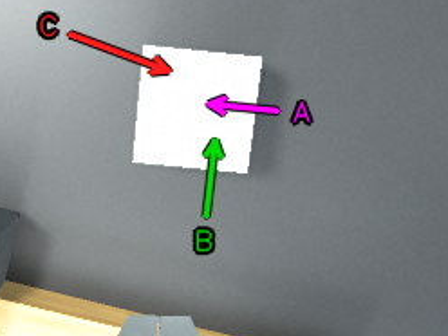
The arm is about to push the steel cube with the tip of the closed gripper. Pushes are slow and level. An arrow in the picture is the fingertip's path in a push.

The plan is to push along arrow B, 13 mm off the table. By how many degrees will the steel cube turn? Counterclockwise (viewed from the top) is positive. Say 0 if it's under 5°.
6
